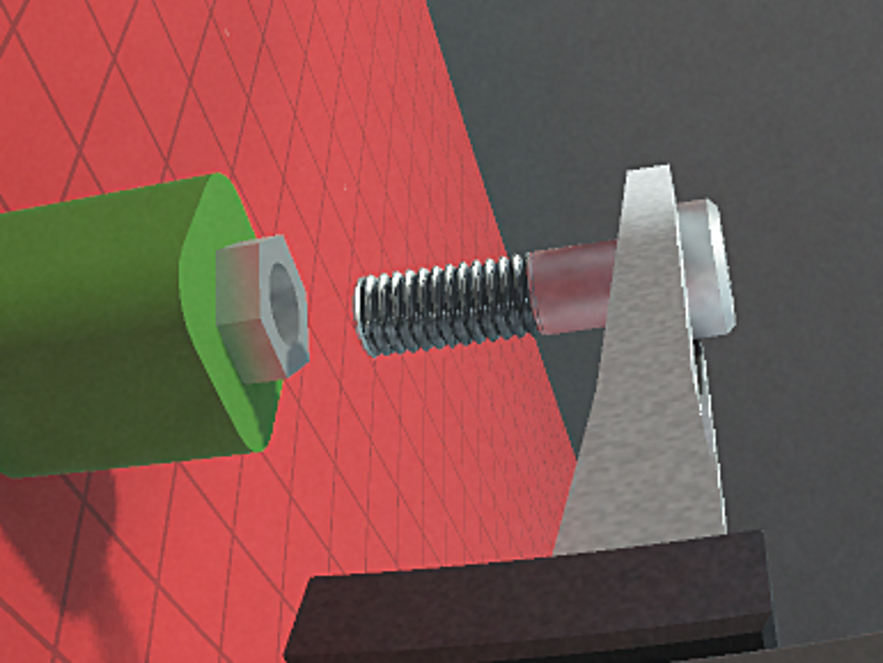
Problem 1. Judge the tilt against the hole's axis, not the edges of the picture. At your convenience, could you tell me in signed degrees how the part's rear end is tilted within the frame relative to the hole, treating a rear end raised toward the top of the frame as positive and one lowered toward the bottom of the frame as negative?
-1.6°
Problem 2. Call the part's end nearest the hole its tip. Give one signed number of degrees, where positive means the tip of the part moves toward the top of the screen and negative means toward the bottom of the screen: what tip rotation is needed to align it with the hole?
-1.6
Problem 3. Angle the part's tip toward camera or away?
toward
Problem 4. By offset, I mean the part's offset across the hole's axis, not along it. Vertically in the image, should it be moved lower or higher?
Higher
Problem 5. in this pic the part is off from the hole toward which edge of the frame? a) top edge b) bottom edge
b
